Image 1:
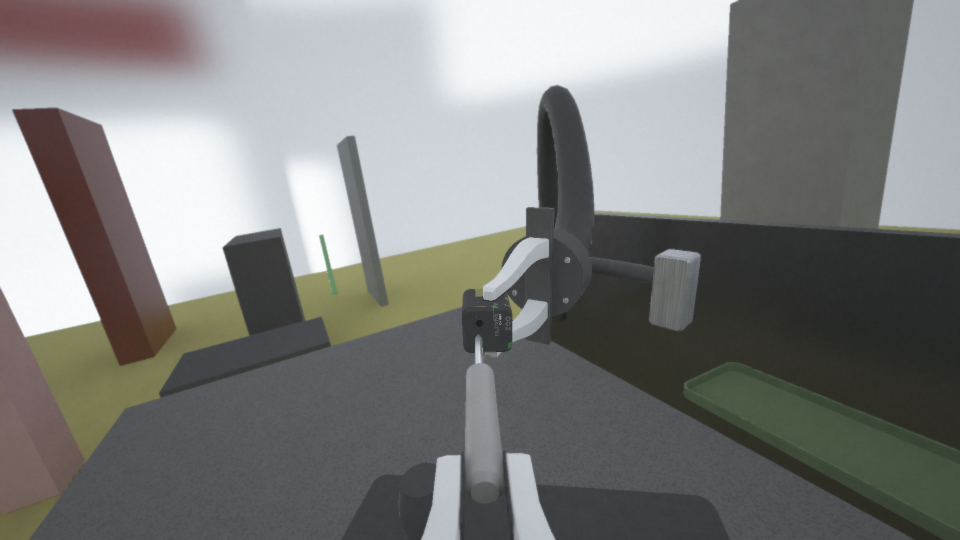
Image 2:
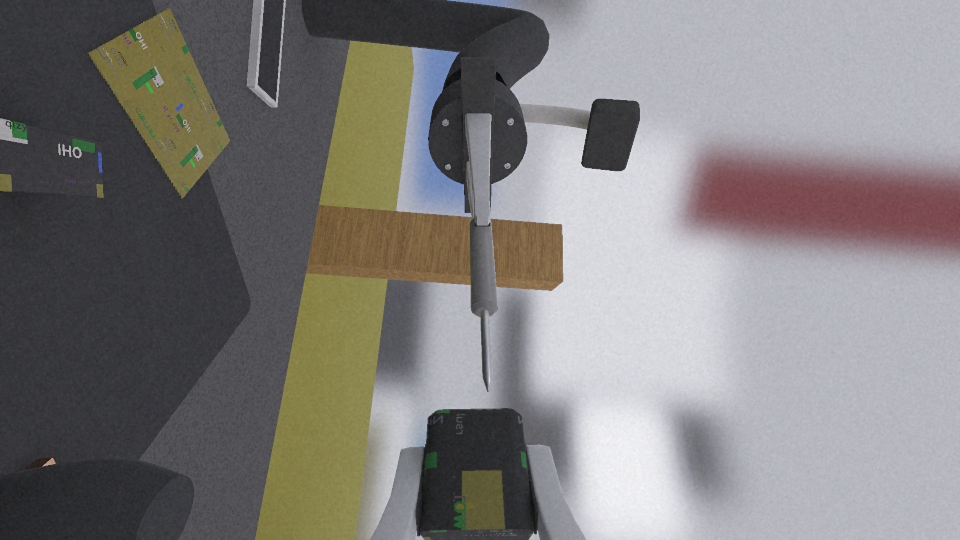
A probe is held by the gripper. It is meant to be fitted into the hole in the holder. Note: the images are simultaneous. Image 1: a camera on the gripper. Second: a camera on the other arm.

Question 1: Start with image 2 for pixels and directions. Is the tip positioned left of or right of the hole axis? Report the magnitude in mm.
0.0 mm
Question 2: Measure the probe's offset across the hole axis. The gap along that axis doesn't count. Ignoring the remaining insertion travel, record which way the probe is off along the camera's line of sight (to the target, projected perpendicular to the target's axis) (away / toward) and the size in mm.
Away, 1.1 mm
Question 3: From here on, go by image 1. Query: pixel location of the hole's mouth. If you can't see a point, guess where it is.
[479, 323]
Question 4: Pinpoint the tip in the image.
[478, 334]
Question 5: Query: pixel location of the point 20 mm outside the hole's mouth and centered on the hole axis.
[480, 340]
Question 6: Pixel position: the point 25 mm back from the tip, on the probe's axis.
[479, 358]
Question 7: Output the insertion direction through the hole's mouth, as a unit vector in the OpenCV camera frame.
[0.00, -0.29, 0.96]
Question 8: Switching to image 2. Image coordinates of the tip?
[488, 392]
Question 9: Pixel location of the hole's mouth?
[489, 428]
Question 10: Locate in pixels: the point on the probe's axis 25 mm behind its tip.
[485, 335]
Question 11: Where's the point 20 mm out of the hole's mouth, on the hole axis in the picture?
[487, 375]
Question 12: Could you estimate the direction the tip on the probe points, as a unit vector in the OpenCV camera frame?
[0.01, 0.73, -0.68]
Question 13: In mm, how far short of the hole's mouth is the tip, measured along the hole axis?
13.7 mm
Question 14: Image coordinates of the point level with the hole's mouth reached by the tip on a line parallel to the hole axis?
[489, 429]
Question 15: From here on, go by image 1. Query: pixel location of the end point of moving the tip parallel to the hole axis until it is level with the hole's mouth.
[477, 323]
